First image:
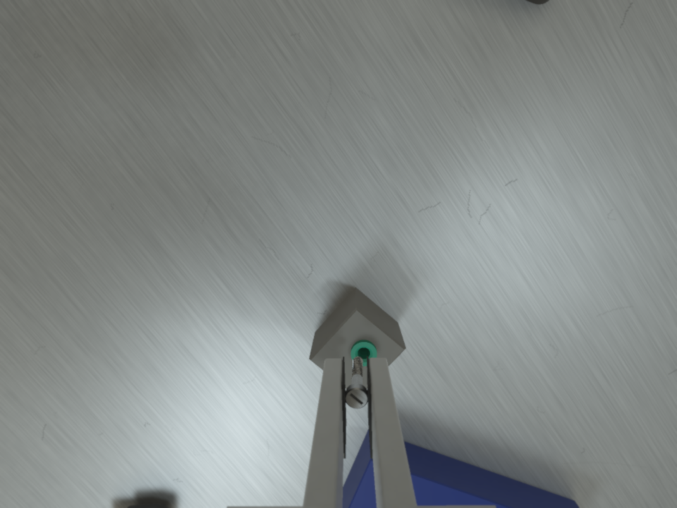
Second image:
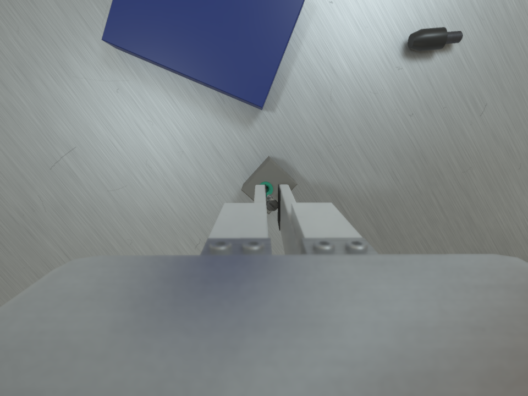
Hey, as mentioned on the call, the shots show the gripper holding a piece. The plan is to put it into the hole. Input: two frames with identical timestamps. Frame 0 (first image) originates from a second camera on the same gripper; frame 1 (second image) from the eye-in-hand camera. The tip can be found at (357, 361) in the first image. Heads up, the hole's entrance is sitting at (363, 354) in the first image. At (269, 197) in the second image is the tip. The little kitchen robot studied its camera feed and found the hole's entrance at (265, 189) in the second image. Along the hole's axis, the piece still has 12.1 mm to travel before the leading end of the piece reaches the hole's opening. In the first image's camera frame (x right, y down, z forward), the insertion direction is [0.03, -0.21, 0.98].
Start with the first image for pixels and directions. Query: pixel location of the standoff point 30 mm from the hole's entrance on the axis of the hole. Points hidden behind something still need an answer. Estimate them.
(366, 394)
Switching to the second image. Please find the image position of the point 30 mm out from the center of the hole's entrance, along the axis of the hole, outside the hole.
(266, 197)
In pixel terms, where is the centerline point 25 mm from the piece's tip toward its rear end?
(272, 205)
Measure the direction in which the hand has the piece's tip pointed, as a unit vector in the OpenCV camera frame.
[-0.04, -0.20, 0.98]
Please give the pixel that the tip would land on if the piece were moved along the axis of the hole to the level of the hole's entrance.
(269, 193)
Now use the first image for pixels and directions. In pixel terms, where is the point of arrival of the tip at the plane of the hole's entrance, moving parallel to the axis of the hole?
(357, 347)
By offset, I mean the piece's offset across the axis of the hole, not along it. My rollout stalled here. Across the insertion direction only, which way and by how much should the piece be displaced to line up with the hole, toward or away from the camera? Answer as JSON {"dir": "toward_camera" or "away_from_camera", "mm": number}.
{"dir": "away_from_camera", "mm": 3}
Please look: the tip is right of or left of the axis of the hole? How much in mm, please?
Left, 3 mm
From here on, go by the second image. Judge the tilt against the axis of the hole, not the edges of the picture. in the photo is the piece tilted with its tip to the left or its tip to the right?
left
